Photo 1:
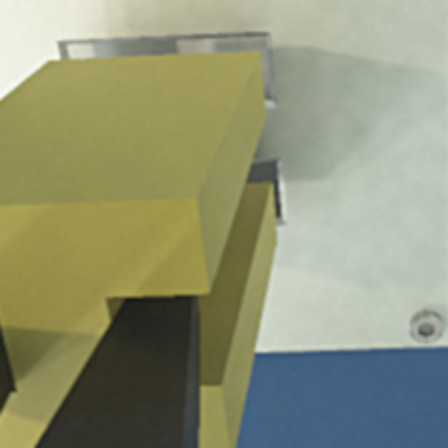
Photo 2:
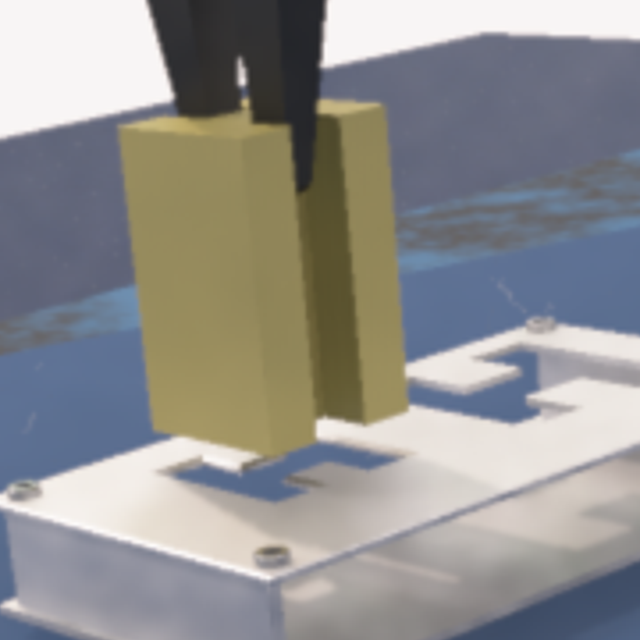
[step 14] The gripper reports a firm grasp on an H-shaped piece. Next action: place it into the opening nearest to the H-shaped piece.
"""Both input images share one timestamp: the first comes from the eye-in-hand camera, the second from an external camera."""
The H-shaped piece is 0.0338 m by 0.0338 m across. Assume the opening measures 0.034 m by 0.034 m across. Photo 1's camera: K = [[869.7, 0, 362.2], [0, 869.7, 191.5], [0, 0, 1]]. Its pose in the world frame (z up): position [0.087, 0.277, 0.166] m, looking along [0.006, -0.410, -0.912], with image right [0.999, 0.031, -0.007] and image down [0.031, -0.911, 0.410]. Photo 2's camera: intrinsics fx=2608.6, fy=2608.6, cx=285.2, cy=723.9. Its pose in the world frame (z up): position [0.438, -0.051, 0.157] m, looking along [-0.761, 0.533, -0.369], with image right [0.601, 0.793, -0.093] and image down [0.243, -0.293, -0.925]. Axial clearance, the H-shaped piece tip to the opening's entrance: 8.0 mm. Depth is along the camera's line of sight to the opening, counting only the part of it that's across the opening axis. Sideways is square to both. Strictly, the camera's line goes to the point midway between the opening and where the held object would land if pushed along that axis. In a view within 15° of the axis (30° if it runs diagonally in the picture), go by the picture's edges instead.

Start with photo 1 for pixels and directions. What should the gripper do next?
It's lined up and straight, so guide it straight in.

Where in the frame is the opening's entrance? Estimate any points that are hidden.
(177, 137)

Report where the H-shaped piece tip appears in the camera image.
(168, 154)

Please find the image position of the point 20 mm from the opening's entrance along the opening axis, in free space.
(151, 182)

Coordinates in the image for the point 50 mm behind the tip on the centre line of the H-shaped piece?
(77, 315)

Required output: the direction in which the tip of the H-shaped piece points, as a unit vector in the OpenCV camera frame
[0.01, -0.41, 0.91]

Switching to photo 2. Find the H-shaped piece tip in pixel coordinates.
(280, 421)

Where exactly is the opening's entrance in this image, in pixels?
(284, 462)

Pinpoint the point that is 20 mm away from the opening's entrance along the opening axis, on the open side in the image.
(274, 358)

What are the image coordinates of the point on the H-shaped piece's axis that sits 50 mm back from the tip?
(254, 150)

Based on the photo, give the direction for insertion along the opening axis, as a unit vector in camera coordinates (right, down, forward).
[0.09, 0.92, 0.37]

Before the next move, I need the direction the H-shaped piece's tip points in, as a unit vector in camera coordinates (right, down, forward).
[0.09, 0.92, 0.37]

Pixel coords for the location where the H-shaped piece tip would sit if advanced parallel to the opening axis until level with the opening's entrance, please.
(284, 462)

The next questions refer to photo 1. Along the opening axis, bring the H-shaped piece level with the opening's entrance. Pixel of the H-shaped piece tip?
(178, 137)

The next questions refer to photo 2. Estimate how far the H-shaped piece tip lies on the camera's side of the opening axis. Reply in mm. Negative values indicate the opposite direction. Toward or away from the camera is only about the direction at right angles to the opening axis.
0.1
